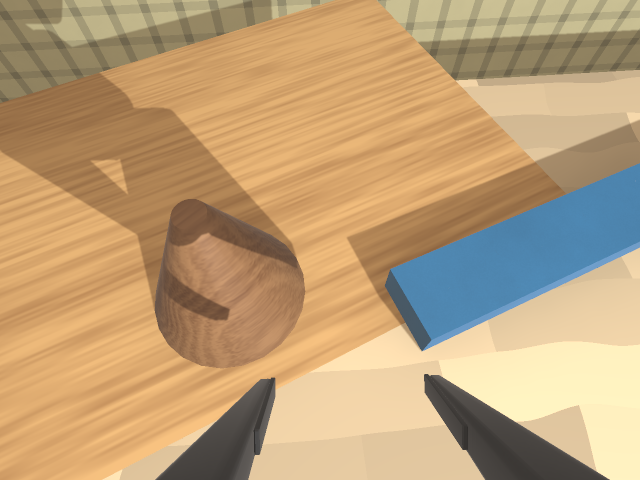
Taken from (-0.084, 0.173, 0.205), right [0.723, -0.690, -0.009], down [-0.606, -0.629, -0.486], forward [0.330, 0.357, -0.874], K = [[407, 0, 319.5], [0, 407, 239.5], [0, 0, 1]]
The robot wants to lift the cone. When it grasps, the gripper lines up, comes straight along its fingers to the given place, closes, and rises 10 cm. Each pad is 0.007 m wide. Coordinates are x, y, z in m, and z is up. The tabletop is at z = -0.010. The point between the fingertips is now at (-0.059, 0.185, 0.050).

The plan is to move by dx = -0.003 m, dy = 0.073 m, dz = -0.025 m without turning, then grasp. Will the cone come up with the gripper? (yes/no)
no

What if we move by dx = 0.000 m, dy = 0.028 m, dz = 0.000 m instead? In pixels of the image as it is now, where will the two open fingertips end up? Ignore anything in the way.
(229, 332) and (368, 329)

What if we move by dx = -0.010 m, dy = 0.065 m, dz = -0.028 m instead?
(175, 308) and (290, 306)

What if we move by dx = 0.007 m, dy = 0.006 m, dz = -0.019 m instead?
(283, 371) and (413, 368)

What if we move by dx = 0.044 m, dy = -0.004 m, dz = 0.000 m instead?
(366, 314) and (503, 311)
